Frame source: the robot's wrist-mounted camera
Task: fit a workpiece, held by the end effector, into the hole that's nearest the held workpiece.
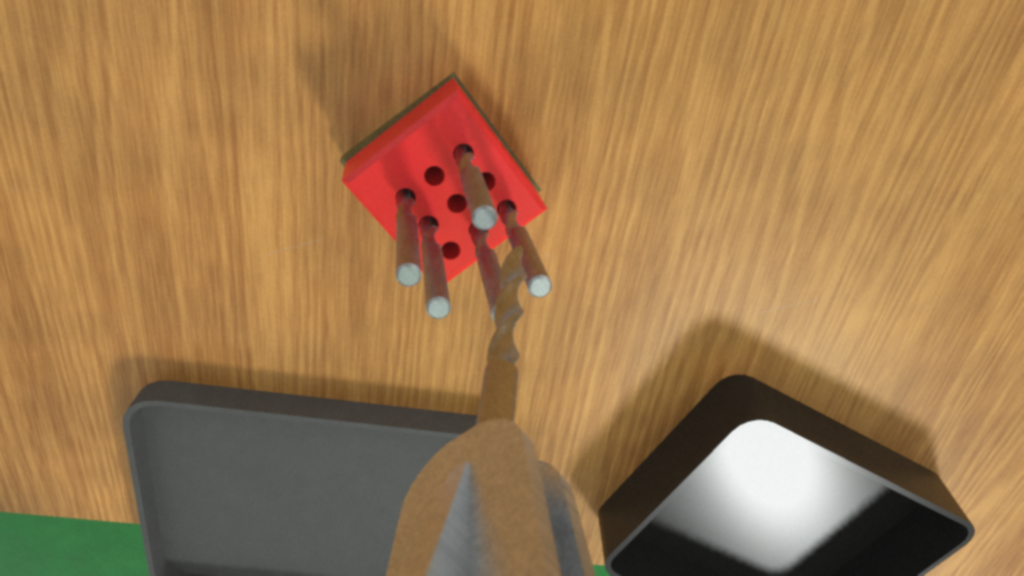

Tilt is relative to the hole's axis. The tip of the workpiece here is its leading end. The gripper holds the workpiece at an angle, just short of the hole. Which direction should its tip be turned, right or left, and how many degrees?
Left, 13 degrees
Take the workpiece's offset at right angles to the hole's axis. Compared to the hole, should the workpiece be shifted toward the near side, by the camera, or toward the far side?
Toward the far side, 1.6 mm.
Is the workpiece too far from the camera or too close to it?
Too close to the camera, by 1.6 mm.
